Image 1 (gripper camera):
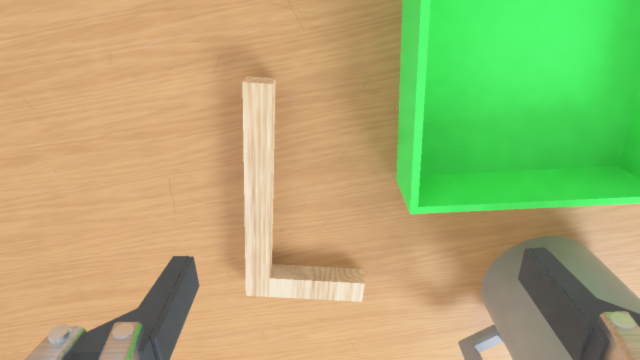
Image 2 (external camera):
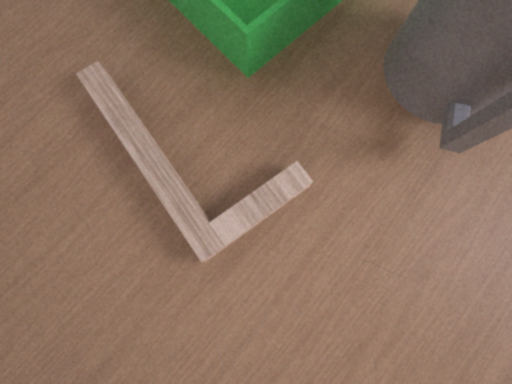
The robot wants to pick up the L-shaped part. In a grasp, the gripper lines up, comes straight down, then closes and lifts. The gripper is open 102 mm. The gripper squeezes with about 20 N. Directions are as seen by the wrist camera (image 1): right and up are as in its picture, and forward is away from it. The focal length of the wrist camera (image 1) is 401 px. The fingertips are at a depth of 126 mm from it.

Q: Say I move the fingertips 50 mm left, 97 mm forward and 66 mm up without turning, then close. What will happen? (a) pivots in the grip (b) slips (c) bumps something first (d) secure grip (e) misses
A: d

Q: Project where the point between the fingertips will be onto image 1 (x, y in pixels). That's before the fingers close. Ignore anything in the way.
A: (250, 110)

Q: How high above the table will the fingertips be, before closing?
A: 6 mm
